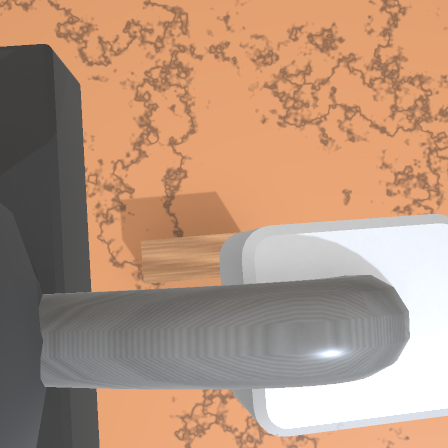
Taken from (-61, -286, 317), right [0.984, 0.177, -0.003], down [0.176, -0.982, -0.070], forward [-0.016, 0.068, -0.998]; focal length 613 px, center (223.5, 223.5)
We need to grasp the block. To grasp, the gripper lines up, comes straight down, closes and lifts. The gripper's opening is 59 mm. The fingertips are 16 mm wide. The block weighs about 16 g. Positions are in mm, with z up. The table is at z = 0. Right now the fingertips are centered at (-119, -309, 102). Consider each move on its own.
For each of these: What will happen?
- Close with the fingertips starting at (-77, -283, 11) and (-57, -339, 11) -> A finger hits the block on the way in.
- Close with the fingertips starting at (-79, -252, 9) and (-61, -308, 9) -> It's held firmly, and lifts cleanly.
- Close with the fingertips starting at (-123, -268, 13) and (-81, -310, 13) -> It slips out as the fingers close.
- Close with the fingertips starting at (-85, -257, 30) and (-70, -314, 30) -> The fingers miss it, and close on air.
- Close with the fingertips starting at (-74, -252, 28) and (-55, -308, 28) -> The fingers miss it, and close on air.
